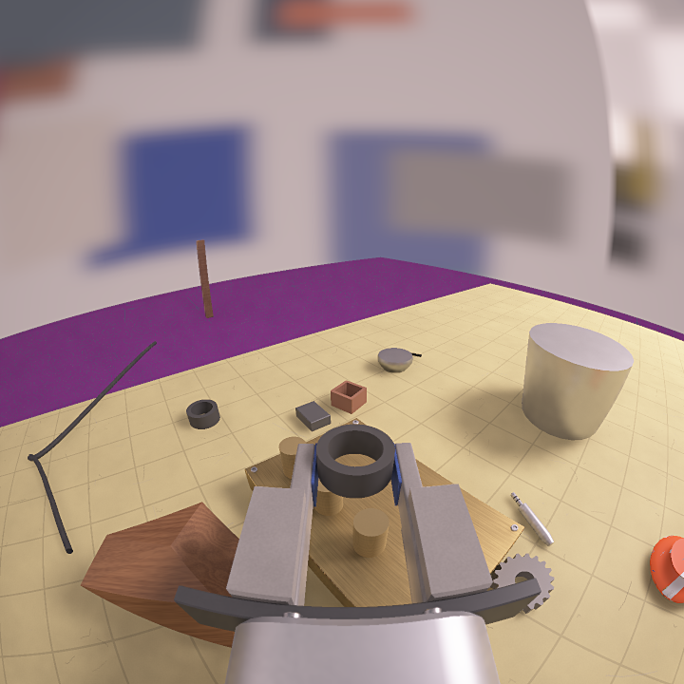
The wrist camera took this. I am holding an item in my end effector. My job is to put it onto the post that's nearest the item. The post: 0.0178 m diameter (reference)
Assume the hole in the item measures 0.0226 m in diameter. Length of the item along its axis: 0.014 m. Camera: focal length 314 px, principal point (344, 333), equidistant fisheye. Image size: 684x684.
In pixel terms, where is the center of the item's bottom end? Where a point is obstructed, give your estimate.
(354, 471)

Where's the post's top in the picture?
(371, 521)

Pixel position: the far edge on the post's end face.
(371, 508)

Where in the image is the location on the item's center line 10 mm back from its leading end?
(355, 454)

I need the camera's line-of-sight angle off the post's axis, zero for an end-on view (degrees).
34

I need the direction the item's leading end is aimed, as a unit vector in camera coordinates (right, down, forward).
[-0.01, 0.94, 0.35]

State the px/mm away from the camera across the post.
1.6

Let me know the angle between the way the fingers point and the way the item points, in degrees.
90

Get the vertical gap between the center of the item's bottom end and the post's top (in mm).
34.9

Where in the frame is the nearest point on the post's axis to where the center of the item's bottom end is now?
(374, 476)

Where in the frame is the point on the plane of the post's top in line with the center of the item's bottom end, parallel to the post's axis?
(354, 516)

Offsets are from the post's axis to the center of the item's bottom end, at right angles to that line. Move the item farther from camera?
No

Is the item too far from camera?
Yes

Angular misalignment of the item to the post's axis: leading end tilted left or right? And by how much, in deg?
1 degree left

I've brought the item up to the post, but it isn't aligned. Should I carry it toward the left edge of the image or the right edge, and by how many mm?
The right edge, 8.5 mm

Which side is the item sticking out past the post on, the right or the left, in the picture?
left
